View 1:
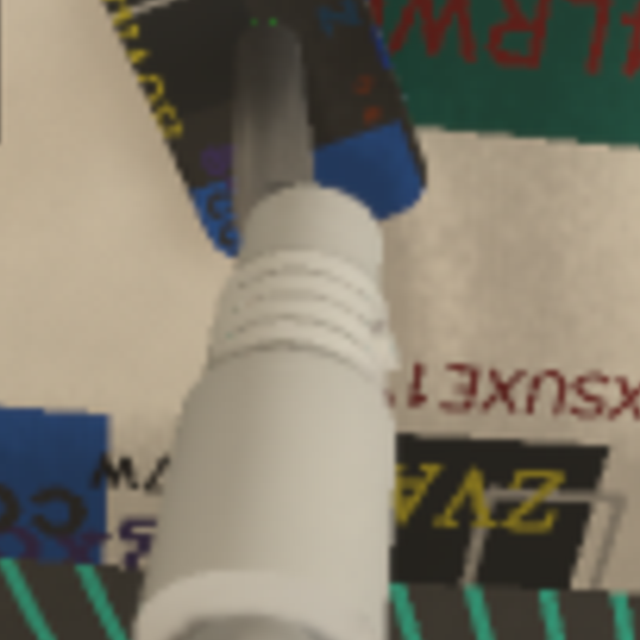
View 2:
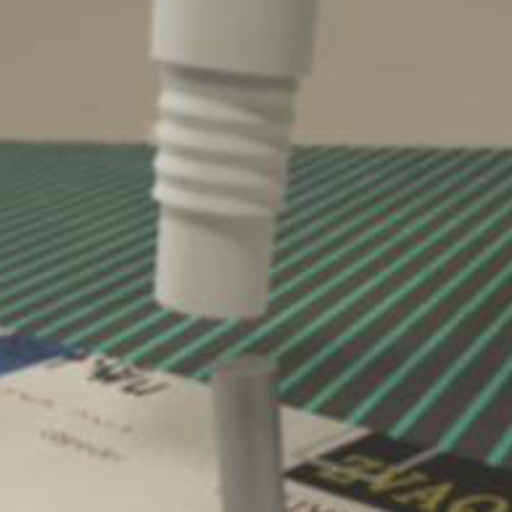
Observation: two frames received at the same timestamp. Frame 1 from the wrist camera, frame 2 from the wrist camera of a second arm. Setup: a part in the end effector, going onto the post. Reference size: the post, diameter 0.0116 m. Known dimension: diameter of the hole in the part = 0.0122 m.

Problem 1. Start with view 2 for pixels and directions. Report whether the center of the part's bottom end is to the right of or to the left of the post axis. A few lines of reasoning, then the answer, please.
Leading end at (210, 303), post at (243, 365)
Gap along the axis ≈ 10.5 mm
Pushed straight on, it lands at (215, 364)
Its miss has a component of 27.3 px left
Scale that way ≈ 5.9 px/mm
Offset = 27.3 / 5.9 = 4.6 mm
Final answer: left
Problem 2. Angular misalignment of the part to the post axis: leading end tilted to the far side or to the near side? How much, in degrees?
1° to the near side
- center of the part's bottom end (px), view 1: (312, 242)
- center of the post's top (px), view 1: (277, 219)
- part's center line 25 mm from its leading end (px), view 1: (296, 365)
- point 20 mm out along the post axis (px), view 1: (280, 293)
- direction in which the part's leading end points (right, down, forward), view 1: [0.12, -0.63, 0.77]
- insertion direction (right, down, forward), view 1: [0.00, -0.53, 0.85]
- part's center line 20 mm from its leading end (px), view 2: (221, 178)
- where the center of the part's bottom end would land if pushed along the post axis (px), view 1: (309, 206)
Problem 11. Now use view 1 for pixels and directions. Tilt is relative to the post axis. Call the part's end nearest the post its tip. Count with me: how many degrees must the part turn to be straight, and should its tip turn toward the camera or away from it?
7 degrees, away from the camera.
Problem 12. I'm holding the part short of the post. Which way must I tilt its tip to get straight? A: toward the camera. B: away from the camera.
B
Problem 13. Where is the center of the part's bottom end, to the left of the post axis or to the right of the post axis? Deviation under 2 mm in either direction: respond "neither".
right
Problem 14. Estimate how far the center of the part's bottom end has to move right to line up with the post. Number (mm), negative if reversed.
-4.5
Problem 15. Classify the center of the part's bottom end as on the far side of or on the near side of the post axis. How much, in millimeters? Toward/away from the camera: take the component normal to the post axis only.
1.7 mm to the near side
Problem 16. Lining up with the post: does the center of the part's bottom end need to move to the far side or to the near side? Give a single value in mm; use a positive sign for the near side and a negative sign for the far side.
-1.7
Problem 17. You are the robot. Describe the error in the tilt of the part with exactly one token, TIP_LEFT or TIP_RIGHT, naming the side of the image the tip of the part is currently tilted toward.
TIP_RIGHT
